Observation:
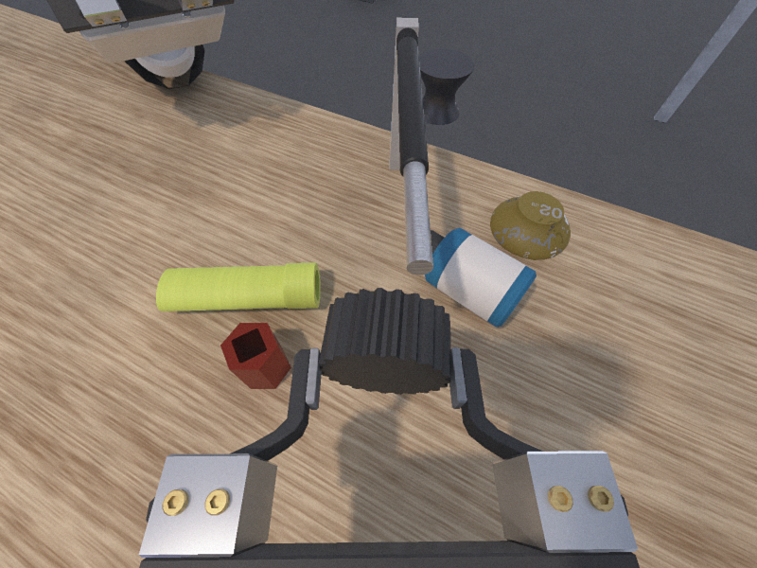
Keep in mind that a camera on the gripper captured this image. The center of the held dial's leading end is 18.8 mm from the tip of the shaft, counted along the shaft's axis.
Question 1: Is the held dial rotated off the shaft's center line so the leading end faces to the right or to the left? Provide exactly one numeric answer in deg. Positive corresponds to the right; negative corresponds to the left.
5
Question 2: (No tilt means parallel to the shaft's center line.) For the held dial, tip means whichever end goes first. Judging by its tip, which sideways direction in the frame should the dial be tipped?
Left
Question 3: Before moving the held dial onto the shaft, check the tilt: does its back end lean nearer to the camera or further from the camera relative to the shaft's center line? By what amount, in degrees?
0°
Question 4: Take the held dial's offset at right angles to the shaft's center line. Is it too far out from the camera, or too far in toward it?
Too far in toward the camera, 1 mm.
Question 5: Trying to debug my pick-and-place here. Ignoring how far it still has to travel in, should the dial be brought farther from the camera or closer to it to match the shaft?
Farther
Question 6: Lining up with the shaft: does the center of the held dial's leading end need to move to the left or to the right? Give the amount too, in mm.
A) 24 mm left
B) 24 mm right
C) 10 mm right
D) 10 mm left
C
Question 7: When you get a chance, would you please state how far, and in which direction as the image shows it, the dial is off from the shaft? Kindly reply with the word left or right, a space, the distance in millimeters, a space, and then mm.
left 10 mm
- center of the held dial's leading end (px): (388, 318)
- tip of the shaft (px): (419, 267)
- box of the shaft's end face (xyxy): [406, 260, 433, 275]
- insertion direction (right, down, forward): [0.02, -0.85, 0.53]
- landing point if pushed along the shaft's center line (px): (388, 266)
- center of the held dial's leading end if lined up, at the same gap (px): (422, 320)
